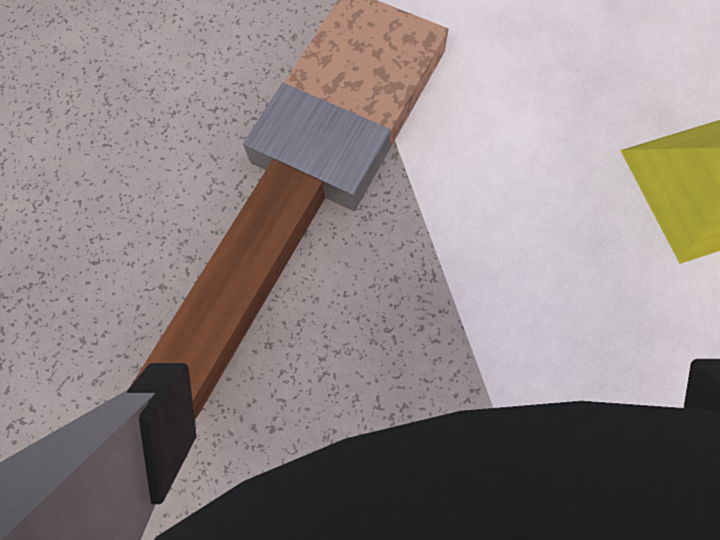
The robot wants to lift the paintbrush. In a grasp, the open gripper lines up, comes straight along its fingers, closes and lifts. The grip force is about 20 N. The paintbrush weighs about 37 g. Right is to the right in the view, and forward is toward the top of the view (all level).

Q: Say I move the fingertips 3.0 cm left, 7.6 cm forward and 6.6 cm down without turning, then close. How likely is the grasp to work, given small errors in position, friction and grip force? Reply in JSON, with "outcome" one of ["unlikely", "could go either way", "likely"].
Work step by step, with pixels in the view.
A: Open fingertips: (184, 177) and (438, 173)
Their height above the table: 1.3 cm
Way in: clear.
The fingers overlap it by 0.2 cm from their tips.
They meet a corner or a slope.
That's too steep for friction to hold.
Answer: {"outcome": "unlikely"}
